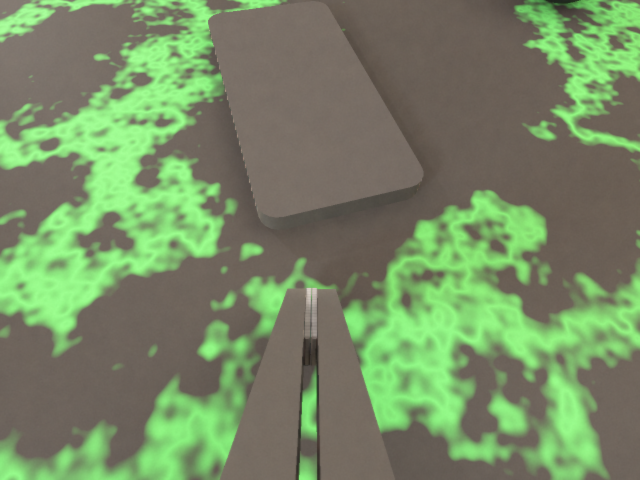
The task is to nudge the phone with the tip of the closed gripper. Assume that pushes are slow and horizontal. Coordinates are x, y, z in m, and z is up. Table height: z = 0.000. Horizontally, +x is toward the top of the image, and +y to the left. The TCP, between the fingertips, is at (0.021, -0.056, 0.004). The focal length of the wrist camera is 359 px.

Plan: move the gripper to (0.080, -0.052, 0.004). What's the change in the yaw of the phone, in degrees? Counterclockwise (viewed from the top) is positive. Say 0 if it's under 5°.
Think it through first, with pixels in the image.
The push goes from (311, 299) to (302, 168).
In the image, it goes mostly up.
The center of mass is at (299, 92).
The push's line passes through the center of mass.
Pushing up, through the center of mass, slides it with almost no turn.
Answer: 0

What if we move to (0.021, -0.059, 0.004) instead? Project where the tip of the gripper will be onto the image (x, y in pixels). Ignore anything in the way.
(319, 299)

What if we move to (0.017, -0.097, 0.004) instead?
(432, 312)

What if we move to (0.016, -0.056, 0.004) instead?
(311, 313)

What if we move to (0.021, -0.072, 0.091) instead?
(438, 65)
